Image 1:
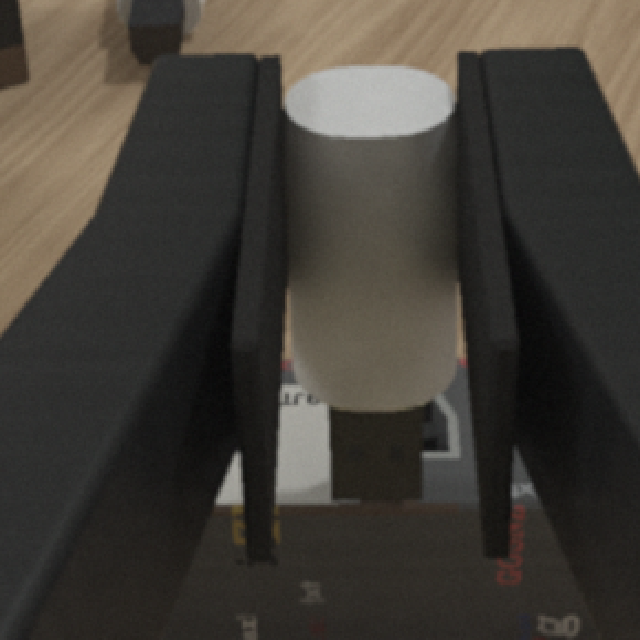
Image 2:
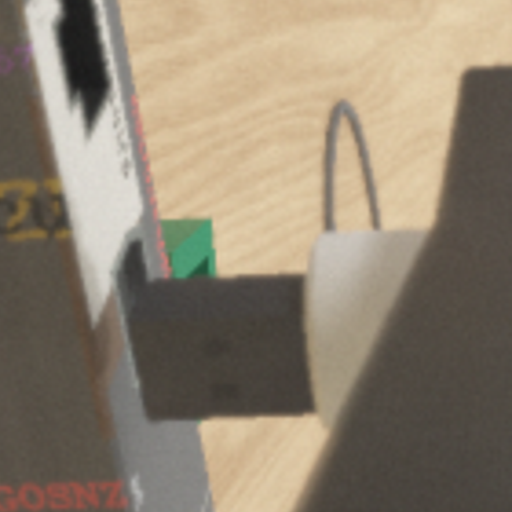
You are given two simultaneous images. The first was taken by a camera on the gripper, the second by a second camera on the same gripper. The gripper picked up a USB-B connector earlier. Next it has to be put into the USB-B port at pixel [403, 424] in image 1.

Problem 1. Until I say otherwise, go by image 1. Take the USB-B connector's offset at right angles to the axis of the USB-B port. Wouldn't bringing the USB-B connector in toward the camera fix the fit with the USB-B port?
No
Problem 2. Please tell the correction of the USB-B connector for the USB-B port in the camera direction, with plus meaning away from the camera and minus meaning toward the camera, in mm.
+10 mm
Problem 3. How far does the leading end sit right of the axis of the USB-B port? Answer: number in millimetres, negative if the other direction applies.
-3
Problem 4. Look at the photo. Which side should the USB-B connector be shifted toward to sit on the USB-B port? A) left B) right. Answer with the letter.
B
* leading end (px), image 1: (376, 473)
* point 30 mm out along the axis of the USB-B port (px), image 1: (402, 159)
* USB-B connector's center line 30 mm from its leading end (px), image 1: (371, 193)
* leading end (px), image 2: (146, 342)
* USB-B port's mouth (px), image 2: (136, 298)
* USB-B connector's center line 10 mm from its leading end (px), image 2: (292, 336)
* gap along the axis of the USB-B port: 3 mm
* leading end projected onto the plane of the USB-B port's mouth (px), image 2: (99, 344)
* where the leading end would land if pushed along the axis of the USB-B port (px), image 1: (376, 500)
